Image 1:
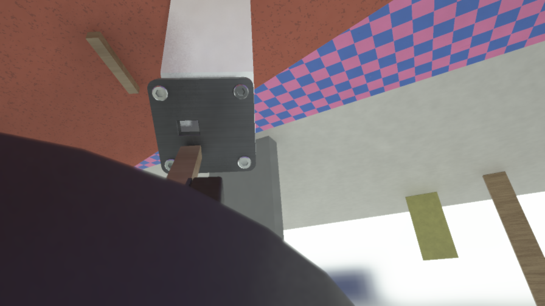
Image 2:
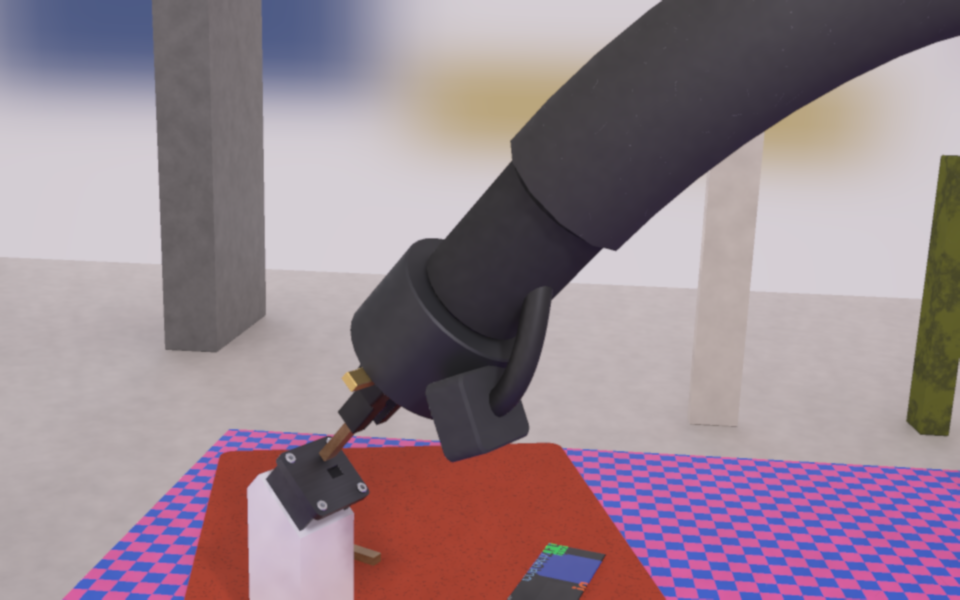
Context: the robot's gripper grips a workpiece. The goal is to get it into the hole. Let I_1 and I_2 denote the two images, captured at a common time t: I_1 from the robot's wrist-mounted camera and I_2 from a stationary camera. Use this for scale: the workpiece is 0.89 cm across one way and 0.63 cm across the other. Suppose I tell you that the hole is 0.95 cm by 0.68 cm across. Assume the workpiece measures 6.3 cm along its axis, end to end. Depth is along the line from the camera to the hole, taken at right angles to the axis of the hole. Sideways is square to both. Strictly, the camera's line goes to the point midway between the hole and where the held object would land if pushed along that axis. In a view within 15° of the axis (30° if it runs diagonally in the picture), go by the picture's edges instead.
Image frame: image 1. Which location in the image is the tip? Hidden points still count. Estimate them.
(191, 152)

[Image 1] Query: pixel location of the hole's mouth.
(188, 127)

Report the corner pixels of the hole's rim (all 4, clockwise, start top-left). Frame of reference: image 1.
(176, 121), (198, 120), (199, 134), (178, 135)

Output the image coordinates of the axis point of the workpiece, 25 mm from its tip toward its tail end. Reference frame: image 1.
(183, 176)

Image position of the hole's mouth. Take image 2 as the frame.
(335, 471)

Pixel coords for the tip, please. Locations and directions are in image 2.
(326, 454)

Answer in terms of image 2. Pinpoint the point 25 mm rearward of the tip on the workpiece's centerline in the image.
(346, 432)

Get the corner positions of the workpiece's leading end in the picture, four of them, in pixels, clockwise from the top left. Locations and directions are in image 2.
(318, 453), (329, 448), (335, 456), (324, 461)

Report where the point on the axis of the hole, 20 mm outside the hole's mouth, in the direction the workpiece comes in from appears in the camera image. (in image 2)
(352, 453)

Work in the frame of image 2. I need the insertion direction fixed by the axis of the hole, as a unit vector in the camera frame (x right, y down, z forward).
[-0.57, 0.62, 0.53]

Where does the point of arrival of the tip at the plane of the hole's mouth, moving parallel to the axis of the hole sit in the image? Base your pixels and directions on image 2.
(324, 457)

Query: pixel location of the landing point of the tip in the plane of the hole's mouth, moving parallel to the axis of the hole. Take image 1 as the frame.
(192, 149)

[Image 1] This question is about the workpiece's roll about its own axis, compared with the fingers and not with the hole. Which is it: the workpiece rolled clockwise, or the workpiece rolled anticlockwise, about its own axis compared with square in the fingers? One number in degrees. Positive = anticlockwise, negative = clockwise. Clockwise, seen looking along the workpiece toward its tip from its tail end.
0.0

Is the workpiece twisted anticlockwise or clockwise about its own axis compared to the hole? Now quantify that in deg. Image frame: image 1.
0.0°

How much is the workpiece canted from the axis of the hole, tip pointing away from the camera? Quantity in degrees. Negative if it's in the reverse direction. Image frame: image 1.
2.1

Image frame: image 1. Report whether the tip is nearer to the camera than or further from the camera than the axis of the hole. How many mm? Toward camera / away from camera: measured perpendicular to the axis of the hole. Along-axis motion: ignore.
Further, 9 mm

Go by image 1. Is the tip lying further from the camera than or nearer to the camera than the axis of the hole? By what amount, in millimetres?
Further, 9 mm

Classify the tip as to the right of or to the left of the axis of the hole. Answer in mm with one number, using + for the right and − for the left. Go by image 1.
7

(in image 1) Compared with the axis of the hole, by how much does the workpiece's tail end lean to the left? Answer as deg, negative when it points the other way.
-2.9

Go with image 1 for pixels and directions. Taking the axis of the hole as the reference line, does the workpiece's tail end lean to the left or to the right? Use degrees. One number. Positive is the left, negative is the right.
-2.9

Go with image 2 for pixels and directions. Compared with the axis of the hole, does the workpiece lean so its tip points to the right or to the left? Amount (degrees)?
Right, 1.0°

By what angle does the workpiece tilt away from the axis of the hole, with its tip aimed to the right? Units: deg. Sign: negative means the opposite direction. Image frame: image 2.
1.0

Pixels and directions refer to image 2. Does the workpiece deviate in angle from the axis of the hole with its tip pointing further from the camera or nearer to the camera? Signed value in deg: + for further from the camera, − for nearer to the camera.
3.5

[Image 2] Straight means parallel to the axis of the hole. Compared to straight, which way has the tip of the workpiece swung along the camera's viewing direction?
Away from the camera
